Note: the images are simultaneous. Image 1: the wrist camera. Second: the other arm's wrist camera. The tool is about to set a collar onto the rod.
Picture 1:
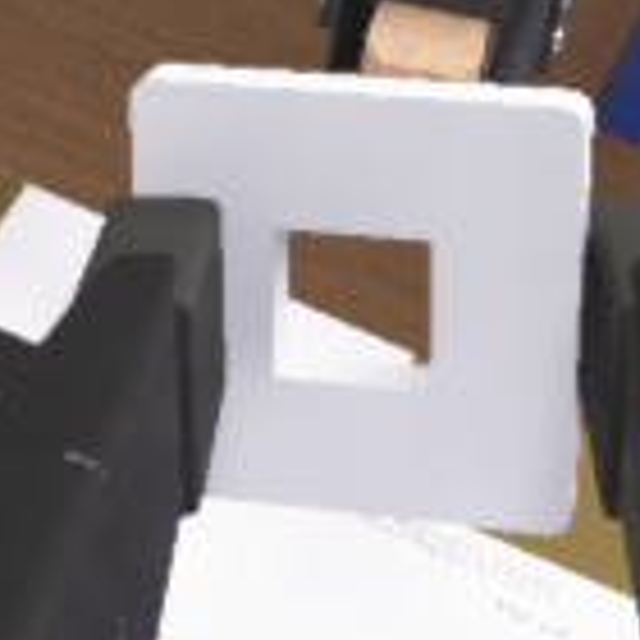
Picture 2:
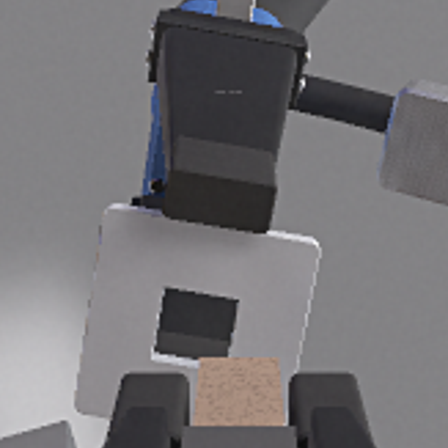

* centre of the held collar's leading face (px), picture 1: (364, 289)
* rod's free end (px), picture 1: (412, 109)
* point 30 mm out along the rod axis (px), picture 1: (382, 210)
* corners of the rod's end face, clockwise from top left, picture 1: (379, 62), (459, 79), (444, 154), (365, 138)
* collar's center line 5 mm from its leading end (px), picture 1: (352, 309)
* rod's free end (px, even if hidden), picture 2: (239, 389)
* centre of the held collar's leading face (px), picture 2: (195, 330)
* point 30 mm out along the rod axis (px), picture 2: (239, 327)
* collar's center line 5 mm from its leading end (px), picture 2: (196, 323)
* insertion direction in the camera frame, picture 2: [0.00, 0.31, -0.95]
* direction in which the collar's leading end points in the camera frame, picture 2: [-0.01, 0.22, -0.98]
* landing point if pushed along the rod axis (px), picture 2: (188, 391)
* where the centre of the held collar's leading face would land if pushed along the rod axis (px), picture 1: (395, 179)
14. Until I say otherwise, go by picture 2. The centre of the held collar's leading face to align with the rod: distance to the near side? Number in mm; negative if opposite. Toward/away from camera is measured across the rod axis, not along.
0.8
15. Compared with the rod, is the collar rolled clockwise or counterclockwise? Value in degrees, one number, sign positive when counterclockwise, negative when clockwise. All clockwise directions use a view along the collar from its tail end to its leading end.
10
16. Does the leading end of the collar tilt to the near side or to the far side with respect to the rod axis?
near side
